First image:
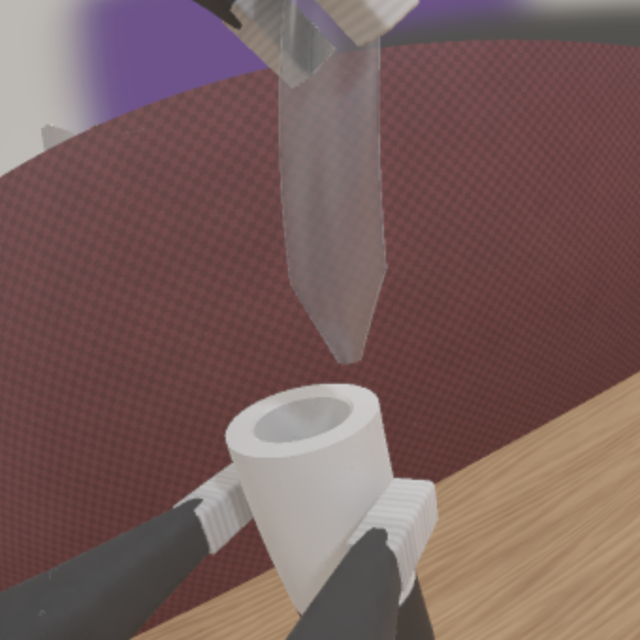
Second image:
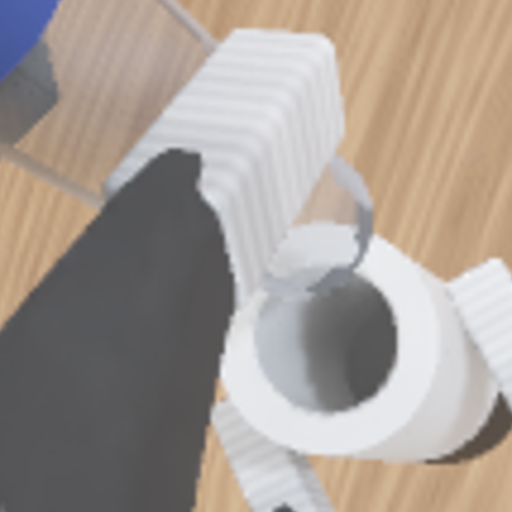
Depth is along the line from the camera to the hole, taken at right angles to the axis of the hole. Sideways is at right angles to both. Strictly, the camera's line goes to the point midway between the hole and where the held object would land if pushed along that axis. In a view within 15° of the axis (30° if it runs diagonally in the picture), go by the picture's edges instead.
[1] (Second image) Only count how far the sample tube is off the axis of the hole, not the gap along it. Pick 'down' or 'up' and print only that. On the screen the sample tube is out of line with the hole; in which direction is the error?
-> up

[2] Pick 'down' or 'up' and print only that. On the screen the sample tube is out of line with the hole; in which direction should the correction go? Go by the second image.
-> down
